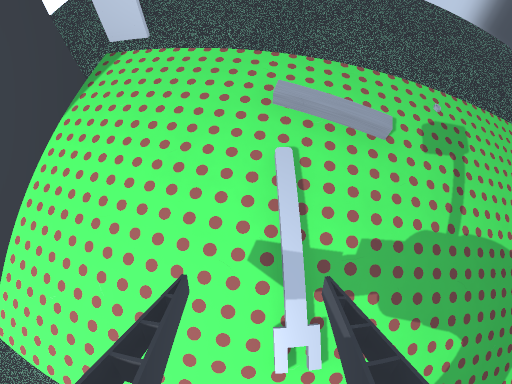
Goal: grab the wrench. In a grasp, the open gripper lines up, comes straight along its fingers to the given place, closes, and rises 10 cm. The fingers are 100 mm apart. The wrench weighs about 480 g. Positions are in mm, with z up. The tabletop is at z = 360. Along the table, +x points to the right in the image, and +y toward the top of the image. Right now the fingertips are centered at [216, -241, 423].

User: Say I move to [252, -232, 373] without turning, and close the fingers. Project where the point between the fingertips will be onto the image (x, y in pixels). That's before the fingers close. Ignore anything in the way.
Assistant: [294, 277]

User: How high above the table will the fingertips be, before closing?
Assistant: 13 mm

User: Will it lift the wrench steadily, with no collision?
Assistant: Yes.

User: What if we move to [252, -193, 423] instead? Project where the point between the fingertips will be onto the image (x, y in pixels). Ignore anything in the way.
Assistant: [301, 223]

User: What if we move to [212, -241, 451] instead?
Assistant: [249, 285]

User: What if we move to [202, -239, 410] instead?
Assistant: [237, 283]

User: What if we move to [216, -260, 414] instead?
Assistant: [255, 311]

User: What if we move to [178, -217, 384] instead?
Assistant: [213, 260]

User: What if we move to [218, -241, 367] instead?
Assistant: [257, 288]

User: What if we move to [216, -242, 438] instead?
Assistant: [255, 287]

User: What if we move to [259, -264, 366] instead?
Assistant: [301, 310]
